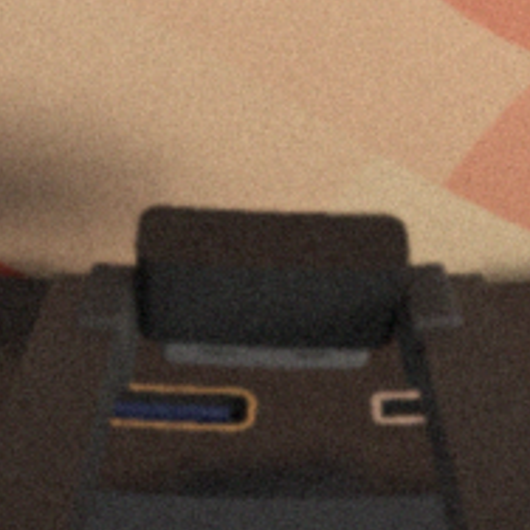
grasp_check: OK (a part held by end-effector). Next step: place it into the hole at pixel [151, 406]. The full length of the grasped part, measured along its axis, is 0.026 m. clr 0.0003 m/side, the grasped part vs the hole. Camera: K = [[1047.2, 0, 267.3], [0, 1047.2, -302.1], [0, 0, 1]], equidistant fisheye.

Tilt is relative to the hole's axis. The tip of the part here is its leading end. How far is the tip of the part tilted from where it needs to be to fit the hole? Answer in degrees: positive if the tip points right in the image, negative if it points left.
-2.6°

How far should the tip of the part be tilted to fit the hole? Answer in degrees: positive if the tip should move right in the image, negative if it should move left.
+2.6°

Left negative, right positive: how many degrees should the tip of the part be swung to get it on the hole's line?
2.6°

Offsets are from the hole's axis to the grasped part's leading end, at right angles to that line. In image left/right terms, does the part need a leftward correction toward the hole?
Yes

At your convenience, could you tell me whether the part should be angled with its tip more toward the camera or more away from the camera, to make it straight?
Toward

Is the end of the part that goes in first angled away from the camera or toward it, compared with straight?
away

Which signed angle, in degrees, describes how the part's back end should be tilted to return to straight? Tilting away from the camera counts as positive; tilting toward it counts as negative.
+8.1°

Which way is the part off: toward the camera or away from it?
Toward the camera, 3.1 mm.

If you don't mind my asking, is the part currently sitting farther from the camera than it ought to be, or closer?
closer

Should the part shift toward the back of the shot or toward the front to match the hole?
Toward the back
